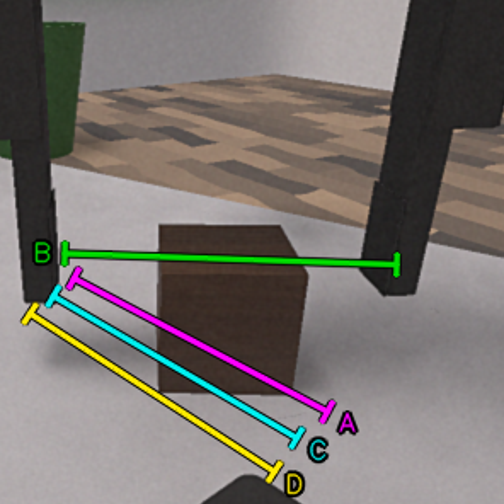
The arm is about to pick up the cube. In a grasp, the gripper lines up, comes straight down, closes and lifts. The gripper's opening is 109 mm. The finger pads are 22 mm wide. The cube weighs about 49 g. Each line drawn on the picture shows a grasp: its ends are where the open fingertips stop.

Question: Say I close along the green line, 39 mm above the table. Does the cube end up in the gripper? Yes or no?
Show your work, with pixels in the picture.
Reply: Open fingertips: (64, 253) and (396, 264)
Way in: clear.
The fingers overlap it by 5 mm from their tips.
Width at the pads: 44 mm
Once gripped, the pads press on it head-on.
Weight: about 49 g
Center of mass: (221, 305), 1 mm horizontally from the middle of where it's gripped
The pads can hold that.
Answer: Yes
